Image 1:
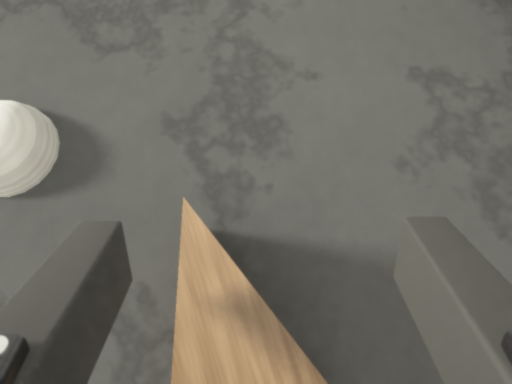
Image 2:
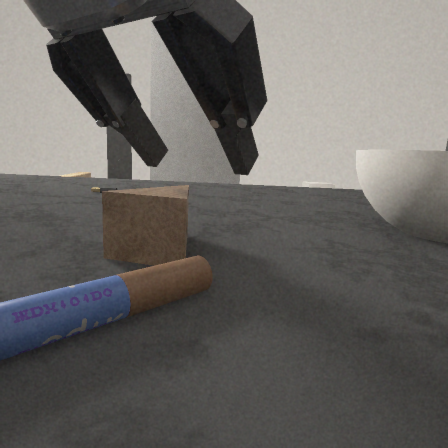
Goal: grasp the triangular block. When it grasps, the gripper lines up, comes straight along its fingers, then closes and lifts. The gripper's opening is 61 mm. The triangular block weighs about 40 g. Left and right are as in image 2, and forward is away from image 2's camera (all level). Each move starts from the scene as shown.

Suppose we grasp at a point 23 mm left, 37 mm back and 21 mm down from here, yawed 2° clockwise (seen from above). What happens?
It slips out of the fingers as they lift.

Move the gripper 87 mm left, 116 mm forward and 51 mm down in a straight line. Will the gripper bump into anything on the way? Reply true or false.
true

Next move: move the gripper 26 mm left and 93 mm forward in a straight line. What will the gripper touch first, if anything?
Nothing

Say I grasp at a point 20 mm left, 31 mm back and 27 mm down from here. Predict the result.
It's held firmly, and lifts cleanly.

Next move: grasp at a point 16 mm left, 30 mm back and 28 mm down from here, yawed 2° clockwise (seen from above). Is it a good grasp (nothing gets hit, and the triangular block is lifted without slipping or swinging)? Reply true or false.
true

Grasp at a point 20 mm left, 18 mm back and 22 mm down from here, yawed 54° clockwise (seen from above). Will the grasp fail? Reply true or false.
true
